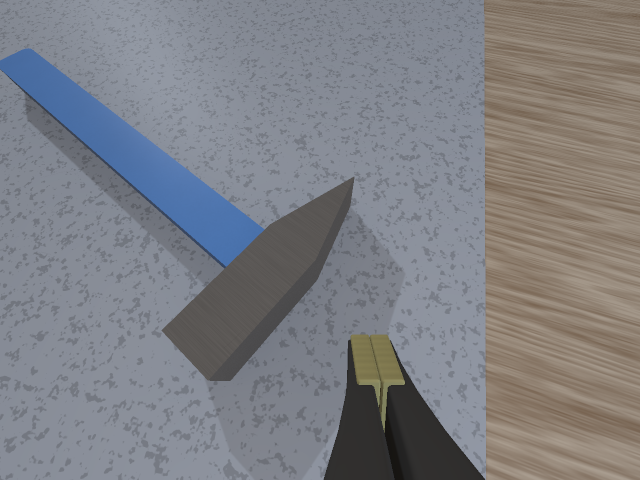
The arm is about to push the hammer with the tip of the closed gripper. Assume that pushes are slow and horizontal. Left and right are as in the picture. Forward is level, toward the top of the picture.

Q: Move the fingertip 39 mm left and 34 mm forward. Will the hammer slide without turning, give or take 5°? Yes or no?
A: Yes

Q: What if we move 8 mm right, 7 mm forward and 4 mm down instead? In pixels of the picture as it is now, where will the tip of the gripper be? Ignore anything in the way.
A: [386, 340]

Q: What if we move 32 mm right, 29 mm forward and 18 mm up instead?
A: [466, 260]

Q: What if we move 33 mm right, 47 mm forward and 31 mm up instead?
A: [473, 192]

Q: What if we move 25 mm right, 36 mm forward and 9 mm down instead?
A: [417, 270]

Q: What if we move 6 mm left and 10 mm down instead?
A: [347, 361]

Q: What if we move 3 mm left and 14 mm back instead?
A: [361, 405]
